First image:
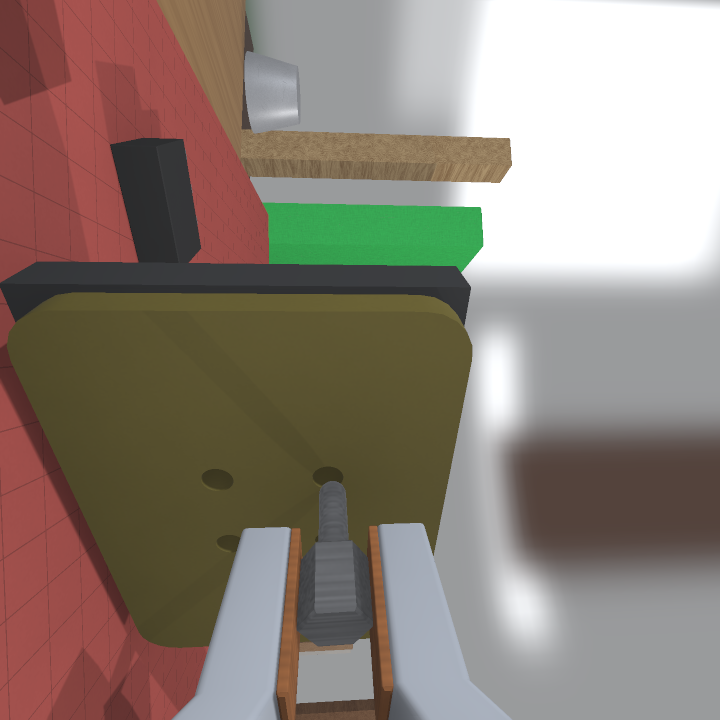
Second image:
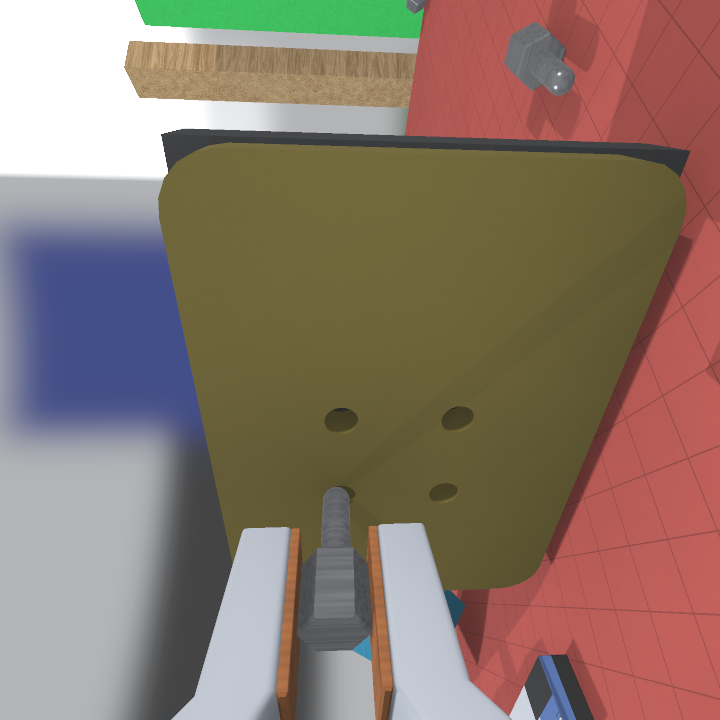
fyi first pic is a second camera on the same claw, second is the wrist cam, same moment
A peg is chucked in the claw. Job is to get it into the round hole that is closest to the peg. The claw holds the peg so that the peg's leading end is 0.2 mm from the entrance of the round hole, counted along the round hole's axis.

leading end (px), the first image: (332, 484)
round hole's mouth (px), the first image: (327, 477)
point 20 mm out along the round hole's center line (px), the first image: (326, 557)
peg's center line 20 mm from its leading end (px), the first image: (334, 564)
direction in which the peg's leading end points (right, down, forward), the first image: [-0.08, -0.53, 0.84]
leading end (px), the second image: (336, 490)
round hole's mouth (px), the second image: (340, 496)
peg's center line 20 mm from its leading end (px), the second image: (335, 570)
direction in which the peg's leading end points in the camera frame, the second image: [-0.04, -0.53, 0.85]
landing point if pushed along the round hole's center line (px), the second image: (336, 490)
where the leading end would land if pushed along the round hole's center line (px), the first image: (332, 484)

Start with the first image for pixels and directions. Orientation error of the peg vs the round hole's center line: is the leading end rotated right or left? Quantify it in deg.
left, 1°

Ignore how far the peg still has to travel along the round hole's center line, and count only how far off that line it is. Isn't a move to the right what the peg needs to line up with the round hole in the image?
No

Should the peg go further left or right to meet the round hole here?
left

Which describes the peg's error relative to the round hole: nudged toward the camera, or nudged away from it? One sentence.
It's nudged away from the camera.

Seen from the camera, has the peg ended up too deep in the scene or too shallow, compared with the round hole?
Too deep

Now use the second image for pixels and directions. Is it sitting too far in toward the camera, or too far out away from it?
Too far in toward the camera

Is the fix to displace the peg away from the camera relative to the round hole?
Yes
